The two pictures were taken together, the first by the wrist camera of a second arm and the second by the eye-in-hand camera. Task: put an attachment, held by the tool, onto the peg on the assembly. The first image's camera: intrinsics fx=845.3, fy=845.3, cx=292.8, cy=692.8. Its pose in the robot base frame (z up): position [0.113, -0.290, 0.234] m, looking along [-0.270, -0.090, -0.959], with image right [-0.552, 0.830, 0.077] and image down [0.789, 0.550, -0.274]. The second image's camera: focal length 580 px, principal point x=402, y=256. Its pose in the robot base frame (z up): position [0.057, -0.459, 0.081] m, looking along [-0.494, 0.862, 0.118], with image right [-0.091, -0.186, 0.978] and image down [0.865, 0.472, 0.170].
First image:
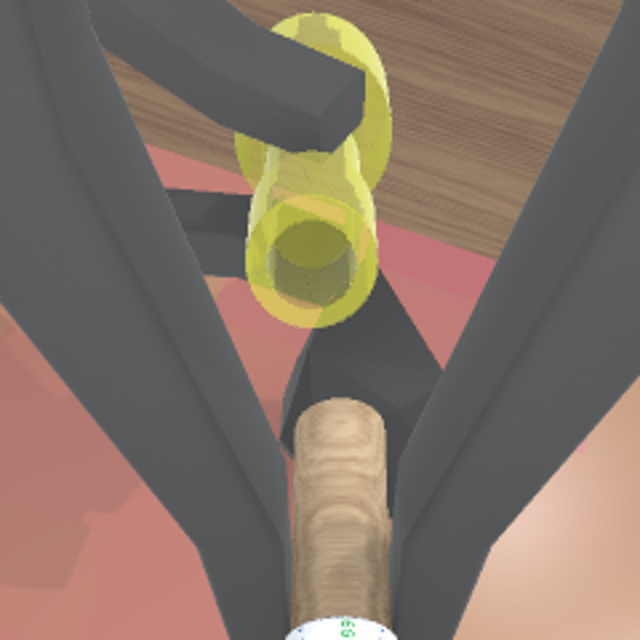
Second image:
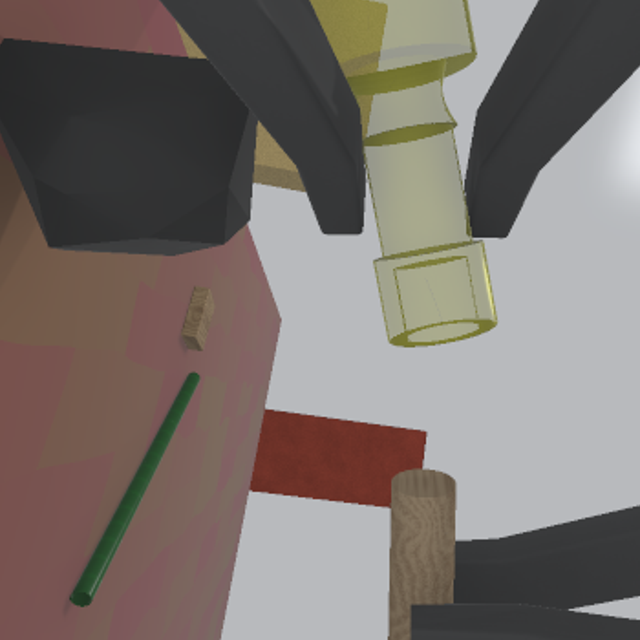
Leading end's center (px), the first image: x=311, y=266
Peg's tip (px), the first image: x=339, y=431
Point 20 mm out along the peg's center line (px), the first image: x=339, y=344
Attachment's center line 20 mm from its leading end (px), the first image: x=312, y=215
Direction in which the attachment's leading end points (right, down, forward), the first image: [-0.02, 0.80, -0.60]
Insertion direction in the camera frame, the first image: [-0.02, 0.91, -0.42]
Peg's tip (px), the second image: x=423, y=482
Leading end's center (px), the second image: x=442, y=331
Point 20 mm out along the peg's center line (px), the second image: x=425, y=397
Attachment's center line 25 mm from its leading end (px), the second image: x=422, y=219
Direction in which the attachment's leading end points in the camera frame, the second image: [0.18, 0.98, 0.06]
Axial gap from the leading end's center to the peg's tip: 36.0 mm
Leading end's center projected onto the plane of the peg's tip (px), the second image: x=438, y=492
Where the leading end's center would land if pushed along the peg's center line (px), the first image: x=309, y=418
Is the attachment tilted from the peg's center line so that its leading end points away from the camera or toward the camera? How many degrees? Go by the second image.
Away, 1 degree
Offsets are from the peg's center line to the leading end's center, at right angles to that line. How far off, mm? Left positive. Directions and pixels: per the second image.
-3.4 mm
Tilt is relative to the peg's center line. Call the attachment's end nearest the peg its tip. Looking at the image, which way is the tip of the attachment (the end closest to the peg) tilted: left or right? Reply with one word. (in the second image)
right
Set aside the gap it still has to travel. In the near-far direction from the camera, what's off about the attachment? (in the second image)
It's too near the camera.
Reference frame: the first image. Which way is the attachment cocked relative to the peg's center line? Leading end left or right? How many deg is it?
0 degrees
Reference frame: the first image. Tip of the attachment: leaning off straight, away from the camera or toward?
Toward
